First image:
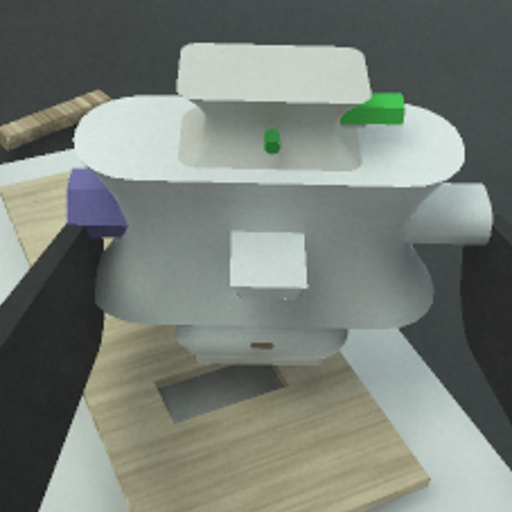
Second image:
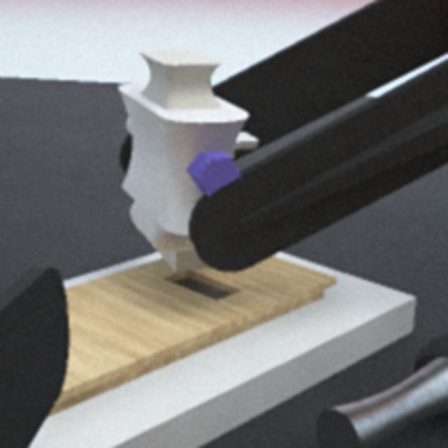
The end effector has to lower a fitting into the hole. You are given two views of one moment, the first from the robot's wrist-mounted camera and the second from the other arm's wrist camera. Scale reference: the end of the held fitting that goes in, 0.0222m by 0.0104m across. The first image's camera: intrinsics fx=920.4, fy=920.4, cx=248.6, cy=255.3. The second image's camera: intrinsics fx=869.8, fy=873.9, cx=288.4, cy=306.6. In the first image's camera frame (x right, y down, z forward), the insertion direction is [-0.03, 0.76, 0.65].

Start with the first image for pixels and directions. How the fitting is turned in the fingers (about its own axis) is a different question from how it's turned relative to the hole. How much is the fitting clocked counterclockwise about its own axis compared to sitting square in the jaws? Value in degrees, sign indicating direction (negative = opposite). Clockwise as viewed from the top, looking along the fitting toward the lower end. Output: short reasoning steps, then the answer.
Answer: Across its lower end, its midline runs from (200, 342) to (316, 345)
Square in the fingers, that would run from (200, 343) to (316, 345)
So it's rolled about 0°
Final answer: 0

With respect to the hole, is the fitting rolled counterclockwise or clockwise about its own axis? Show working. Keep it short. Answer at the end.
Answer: Across its lower end, its midline runs from (200, 342) to (316, 345)
Matched to the hole, that would run from (204, 361) to (310, 328)
So it's rolled about 25° clockwise
Final answer: clockwise

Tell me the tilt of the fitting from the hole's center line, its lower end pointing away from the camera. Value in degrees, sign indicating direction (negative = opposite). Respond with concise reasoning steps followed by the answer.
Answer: Lower end at (258, 344)
50 mm back along its center line: (271, 105)
If it were straight, that would be at (271, 105)
The difference has a component of 0.0 px away from the camera
At about 3.66 px/mm, that's 0.0 / 3.66 = 0.0 mm
Its top leans asin(0.0 / 50) = 0° that way
Final answer: 0

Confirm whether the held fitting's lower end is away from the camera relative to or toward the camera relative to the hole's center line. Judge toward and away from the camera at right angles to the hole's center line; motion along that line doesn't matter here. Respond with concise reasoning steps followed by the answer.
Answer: The first image: lower end at (258, 344), hole at (221, 383)
The second image: lower end at (181, 257), hole at (201, 284)
Let g be the gap along the axis, d the offset away from the first image's camera, and s the offset to the right in the first image
s ≈ 6.5 mm
In the first image it looks 7.1 mm out along the axis: 0.66 g + 0.75 d - 0.02 s = 7.1
In the second image it looks 7.7 mm out along the axis: 0.93 g - 0.12 d + 0.35 s = 7.7
Solving: g = 6.4 mm, d = 4.0 mm
Final answer: away
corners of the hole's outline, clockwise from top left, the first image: (153, 381), (264, 346), (289, 385), (174, 424)
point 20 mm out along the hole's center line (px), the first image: (222, 304)
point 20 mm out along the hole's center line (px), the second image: (201, 216)
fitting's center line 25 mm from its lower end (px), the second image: (180, 171)
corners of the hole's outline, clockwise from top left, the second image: (161, 278), (188, 269), (243, 290), (216, 300)
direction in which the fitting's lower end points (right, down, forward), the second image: [-0.04, 0.92, 0.40]
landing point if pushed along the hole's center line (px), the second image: (181, 278)
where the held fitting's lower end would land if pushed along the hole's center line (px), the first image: (257, 368)

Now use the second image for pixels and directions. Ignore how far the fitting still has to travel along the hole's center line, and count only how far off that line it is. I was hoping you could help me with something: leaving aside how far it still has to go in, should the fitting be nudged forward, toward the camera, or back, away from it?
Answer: forward

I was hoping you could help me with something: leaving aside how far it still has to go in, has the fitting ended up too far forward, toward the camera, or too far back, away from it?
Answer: back

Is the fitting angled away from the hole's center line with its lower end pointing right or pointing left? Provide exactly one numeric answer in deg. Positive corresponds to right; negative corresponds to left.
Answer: 0

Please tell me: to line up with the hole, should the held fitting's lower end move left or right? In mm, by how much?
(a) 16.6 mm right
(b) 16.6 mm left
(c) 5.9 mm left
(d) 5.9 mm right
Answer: d

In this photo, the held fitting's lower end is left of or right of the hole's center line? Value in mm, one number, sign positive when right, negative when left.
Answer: -5.9
